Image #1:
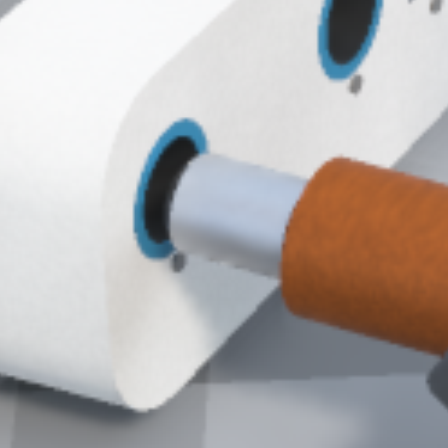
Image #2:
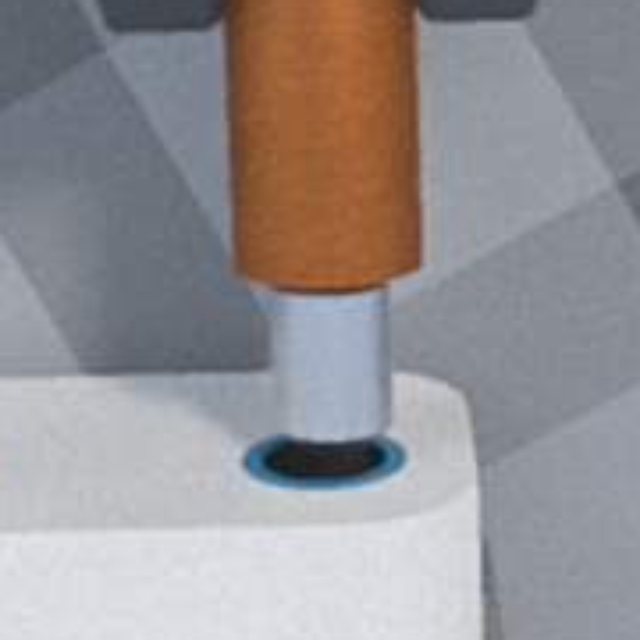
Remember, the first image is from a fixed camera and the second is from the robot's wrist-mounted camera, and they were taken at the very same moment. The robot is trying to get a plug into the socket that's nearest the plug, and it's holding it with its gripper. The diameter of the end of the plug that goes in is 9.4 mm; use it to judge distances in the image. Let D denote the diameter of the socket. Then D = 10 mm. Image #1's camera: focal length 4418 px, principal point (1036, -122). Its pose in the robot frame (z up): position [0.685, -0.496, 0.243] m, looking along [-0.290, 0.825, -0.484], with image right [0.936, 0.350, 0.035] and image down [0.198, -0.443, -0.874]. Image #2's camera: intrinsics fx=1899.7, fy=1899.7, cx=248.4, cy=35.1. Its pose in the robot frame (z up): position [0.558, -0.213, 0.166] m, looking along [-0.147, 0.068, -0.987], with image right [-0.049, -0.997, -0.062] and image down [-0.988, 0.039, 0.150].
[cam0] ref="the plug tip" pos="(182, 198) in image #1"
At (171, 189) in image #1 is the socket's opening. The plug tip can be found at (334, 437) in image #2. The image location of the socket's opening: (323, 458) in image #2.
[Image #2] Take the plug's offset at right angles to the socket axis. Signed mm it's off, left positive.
-1 mm
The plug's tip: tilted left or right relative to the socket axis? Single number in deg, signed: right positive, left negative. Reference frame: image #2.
0
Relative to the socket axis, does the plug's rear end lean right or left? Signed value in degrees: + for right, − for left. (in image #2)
0
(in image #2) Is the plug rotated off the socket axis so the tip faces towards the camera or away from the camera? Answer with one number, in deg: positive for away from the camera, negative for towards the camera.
-1
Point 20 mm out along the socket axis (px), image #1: (370, 238)
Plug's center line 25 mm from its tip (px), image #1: (432, 267)
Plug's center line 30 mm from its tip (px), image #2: (320, 59)
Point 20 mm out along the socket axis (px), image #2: (312, 210)
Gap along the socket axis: 2 mm
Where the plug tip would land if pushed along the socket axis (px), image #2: (335, 458)
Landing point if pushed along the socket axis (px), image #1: (166, 194)
